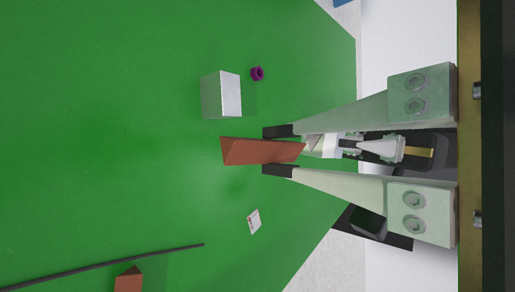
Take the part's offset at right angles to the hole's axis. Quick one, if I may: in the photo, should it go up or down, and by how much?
Up, 9 mm

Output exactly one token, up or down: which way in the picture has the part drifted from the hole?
down

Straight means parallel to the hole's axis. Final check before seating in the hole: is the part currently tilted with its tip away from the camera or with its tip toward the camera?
It is tilted with its tip 5° away from the camera.

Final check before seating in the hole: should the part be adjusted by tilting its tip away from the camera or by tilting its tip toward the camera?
It should be adjusted by tilting its tip 5° toward the camera.

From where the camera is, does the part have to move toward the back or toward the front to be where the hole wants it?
back

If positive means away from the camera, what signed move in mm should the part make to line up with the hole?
+8 mm
